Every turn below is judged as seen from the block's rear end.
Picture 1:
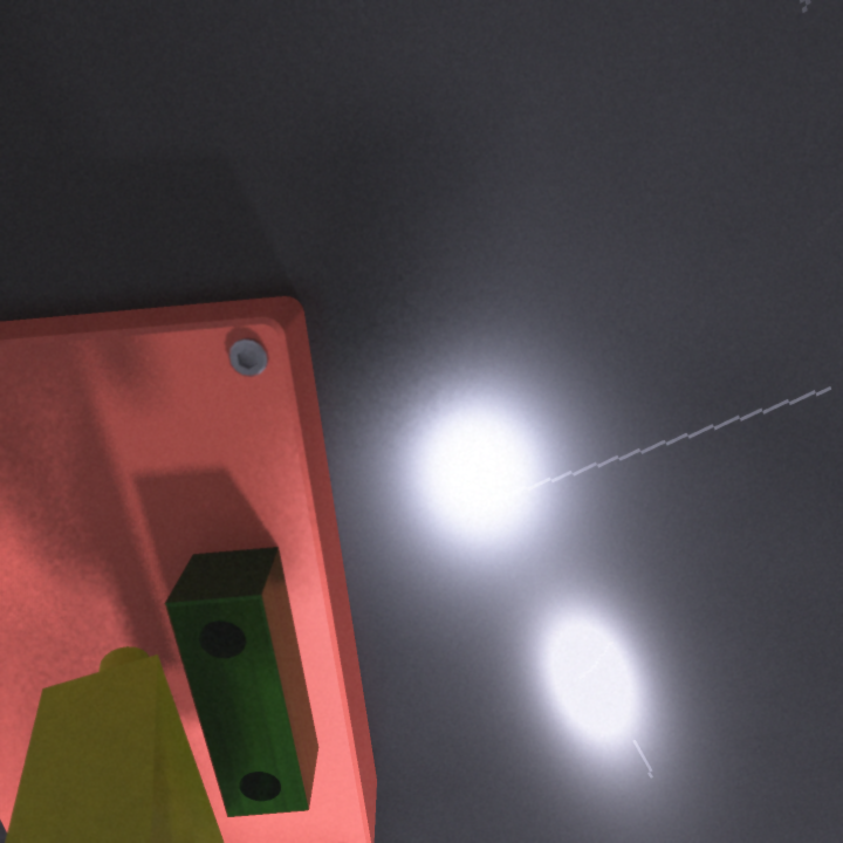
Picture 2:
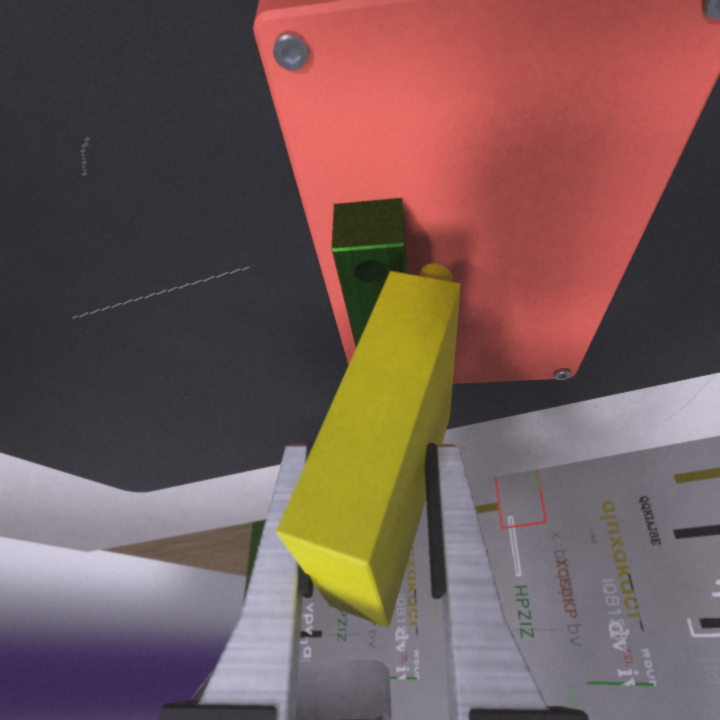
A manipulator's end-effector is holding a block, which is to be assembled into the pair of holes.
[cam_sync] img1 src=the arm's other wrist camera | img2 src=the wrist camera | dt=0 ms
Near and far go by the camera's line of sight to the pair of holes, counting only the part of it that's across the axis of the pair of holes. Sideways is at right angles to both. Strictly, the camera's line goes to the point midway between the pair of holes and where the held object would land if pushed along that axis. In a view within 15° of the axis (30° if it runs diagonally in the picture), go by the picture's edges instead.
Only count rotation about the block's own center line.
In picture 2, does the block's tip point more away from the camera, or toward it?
Away

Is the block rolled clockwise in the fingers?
No

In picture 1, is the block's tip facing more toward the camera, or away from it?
Away
